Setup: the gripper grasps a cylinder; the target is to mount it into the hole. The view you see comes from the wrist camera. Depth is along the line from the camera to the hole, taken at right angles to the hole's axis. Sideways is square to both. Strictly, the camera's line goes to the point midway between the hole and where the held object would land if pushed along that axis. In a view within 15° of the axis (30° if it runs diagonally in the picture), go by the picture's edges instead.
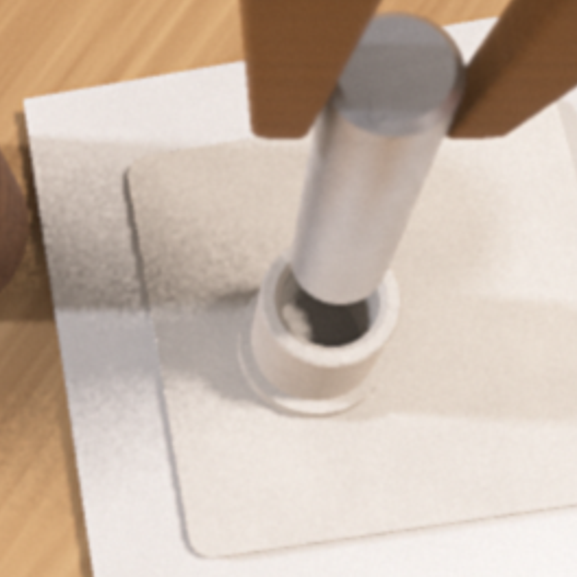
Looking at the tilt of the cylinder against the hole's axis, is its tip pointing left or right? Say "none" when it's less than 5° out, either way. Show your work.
Tip at (338, 260)
50 mm back along its center line: (386, 101)
If it were straight, that would be at (400, 96)
The difference has a component of 12.1 px left
At about 10.58 px/mm, that's 12.1 / 10.58 = 1.1 mm
Its back end leans asin(1.1 / 50) = 1° that way, so its tip points right
So: none
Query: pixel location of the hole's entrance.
(330, 298)
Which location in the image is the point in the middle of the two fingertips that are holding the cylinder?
(374, 120)
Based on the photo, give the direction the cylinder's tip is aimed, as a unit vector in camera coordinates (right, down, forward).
[0.14, 0.27, 0.95]
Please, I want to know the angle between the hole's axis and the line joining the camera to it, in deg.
18
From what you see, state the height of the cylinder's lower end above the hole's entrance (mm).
18.0
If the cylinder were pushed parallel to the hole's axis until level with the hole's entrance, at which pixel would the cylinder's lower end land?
(324, 298)
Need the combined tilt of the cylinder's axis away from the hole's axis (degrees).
2
